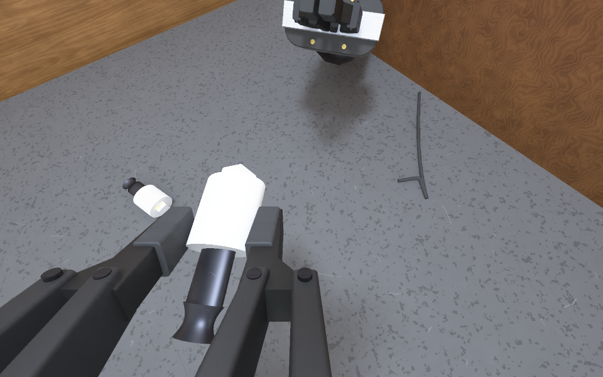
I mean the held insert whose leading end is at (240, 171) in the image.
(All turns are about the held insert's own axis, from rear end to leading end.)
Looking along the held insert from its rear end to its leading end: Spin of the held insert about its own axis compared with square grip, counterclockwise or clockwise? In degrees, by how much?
27.0 degrees counterclockwise
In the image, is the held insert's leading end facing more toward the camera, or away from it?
Away
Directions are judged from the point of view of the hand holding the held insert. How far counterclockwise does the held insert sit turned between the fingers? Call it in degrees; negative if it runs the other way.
27.0
